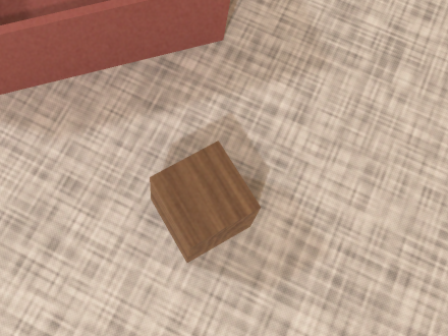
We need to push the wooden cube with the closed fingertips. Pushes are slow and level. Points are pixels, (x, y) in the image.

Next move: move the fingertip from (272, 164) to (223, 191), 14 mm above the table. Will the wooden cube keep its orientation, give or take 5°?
Yes
